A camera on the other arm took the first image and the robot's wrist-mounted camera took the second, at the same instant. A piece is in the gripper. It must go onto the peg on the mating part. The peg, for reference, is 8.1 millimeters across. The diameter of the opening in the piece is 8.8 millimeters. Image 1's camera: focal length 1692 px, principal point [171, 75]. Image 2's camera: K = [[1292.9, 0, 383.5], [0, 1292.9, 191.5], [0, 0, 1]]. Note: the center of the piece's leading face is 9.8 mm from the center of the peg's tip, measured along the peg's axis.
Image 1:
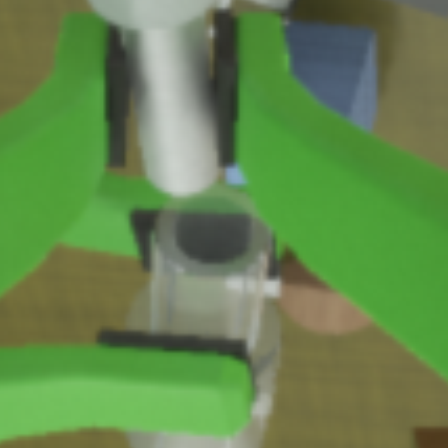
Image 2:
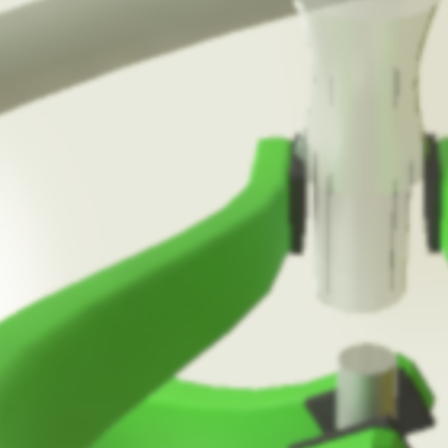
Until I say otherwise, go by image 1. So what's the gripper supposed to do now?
Tilt the piece's back end 7° right and 3° towards the camera, pivoting on its leading end. Shift the piece 2 mm left and 2 mm away from the camera. Then slide it straight on.
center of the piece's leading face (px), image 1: [212, 229]
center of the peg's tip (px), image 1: [184, 163]
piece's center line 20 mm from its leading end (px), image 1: [204, 325]
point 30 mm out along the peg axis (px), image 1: [209, 323]
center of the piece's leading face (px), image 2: [359, 287]
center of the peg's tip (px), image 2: [367, 358]
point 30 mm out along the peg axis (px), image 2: [367, 156]
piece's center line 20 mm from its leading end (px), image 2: [362, 160]
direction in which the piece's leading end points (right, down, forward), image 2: [-0.03, 0.84, 0.53]
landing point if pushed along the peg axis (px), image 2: [359, 349]
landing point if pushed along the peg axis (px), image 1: [204, 173]
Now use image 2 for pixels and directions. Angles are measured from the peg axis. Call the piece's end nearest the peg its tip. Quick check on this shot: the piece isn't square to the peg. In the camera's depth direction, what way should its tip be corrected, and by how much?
Toward the camera, 8°
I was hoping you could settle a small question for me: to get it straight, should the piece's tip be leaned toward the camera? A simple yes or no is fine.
Yes
